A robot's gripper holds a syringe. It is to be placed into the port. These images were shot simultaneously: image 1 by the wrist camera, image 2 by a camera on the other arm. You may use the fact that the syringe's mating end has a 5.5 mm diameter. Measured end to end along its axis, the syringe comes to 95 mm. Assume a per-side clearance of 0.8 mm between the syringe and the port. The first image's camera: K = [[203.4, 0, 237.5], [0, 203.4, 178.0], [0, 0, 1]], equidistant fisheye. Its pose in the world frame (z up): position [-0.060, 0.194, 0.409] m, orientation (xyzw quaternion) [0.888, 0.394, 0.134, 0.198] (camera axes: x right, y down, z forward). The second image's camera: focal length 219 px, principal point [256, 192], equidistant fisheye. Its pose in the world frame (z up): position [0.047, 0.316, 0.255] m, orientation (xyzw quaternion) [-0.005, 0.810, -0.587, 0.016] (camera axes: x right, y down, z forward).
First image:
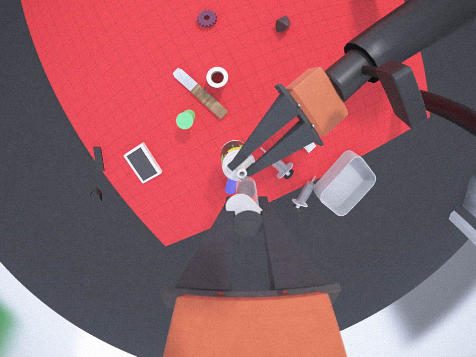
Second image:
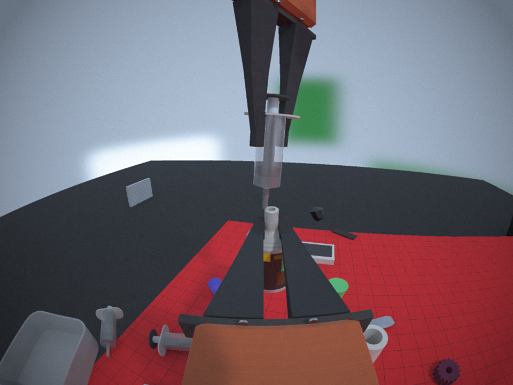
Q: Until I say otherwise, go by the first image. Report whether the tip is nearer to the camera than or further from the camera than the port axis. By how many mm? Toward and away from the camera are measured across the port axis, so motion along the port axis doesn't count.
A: further, 5.6 mm

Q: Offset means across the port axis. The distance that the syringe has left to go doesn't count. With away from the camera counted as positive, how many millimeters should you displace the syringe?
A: -5.6 mm

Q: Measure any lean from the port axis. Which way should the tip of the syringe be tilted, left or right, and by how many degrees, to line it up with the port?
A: Left, 7 degrees

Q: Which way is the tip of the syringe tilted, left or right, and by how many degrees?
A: Right, 7 degrees

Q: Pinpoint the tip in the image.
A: [245, 177]

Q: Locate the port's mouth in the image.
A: [242, 174]

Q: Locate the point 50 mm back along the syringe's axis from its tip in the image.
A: [246, 197]

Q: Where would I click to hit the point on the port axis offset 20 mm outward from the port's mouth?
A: [244, 180]

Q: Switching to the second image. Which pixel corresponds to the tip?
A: [264, 208]

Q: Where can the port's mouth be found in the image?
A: [271, 209]

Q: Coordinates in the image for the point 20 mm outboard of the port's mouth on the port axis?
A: [271, 187]

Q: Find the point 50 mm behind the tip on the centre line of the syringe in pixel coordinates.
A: [269, 150]

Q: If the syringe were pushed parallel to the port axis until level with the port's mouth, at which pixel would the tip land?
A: [264, 209]

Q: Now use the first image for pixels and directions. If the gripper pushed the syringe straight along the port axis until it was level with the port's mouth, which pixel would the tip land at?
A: [245, 177]
